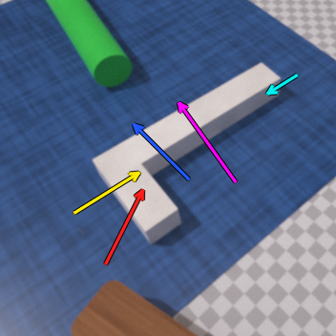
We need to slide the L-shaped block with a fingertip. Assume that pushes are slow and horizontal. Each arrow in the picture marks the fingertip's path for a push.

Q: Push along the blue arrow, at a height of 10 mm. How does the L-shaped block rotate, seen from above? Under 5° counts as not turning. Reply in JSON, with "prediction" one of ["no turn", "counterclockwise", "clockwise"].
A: {"prediction": "clockwise"}
